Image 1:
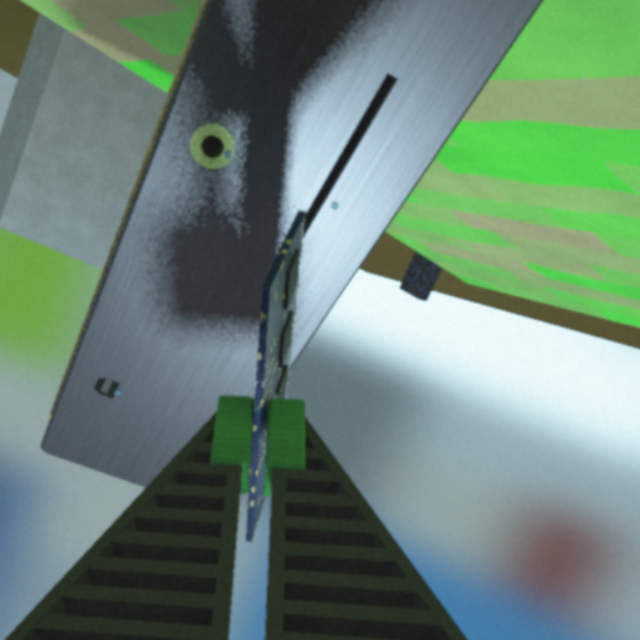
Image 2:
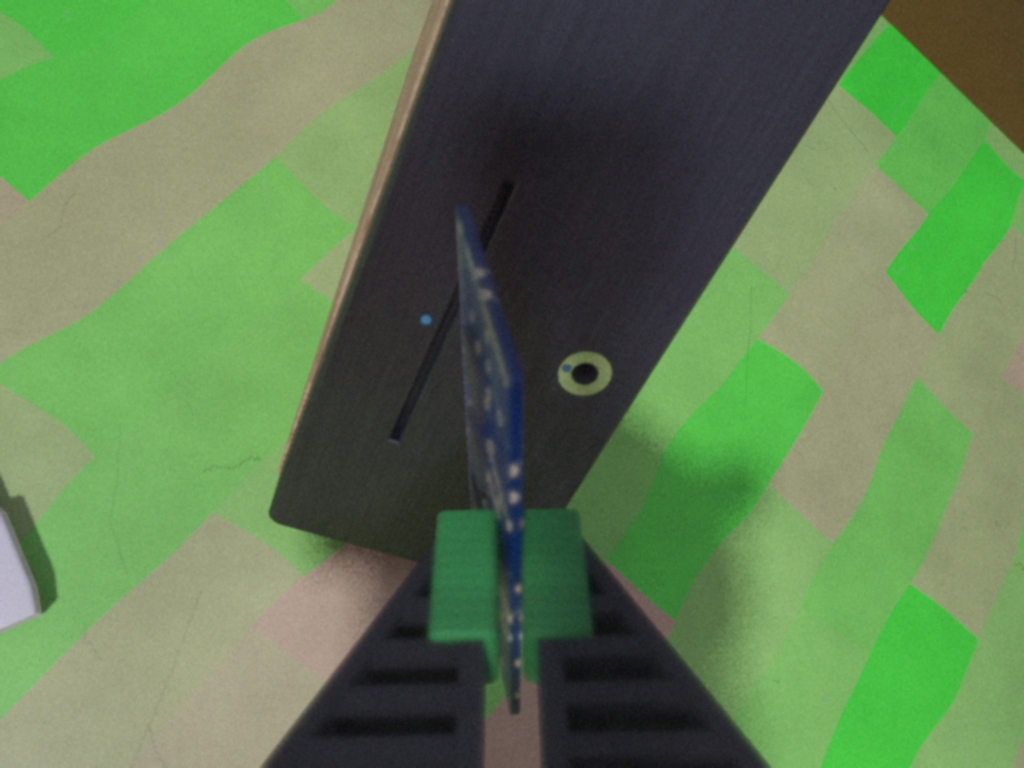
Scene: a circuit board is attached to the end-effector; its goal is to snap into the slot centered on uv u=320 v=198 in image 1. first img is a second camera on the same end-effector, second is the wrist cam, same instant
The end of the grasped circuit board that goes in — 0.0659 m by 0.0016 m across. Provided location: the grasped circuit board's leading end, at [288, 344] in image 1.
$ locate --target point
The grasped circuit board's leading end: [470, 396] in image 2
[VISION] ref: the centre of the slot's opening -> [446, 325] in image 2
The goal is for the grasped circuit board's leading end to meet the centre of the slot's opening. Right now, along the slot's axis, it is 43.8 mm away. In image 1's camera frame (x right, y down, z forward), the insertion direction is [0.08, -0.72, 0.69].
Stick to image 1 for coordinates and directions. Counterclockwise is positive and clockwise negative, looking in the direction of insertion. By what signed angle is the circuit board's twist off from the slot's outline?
+24°
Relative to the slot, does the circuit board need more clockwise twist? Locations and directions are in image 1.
Yes.
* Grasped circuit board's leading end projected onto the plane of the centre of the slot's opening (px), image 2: [475, 259]
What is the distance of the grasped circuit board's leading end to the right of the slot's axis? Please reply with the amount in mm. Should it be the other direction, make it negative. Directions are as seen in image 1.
-7.9
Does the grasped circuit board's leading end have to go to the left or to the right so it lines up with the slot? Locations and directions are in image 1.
Right
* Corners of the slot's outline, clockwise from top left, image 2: [503, 185], [514, 189], [399, 440], [390, 437]
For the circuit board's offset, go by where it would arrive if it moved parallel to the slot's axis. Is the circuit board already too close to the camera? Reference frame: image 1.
No
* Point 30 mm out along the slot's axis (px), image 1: [322, 259]
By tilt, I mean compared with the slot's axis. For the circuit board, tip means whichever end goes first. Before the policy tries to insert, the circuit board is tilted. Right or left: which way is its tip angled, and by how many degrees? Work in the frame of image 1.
Right, 10 degrees
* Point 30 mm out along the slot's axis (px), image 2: [438, 417]
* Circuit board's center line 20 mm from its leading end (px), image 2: [493, 493]
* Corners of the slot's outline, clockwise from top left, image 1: [386, 78], [394, 82], [268, 293], [262, 291]
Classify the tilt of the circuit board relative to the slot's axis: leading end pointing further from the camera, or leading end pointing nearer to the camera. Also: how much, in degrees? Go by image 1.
6° further
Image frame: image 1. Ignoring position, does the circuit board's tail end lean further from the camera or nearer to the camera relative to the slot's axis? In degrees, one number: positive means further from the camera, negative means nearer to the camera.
-6
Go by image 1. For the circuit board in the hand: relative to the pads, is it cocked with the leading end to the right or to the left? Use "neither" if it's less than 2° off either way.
Right
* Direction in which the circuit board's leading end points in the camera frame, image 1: [0.26, -0.64, 0.73]
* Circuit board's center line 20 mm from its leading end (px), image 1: [271, 392]
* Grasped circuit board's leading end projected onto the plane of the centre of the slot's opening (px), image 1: [291, 248]
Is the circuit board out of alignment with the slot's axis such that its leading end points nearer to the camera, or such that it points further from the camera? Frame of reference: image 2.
Nearer
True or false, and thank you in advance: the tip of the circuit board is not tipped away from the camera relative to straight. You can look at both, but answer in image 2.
True
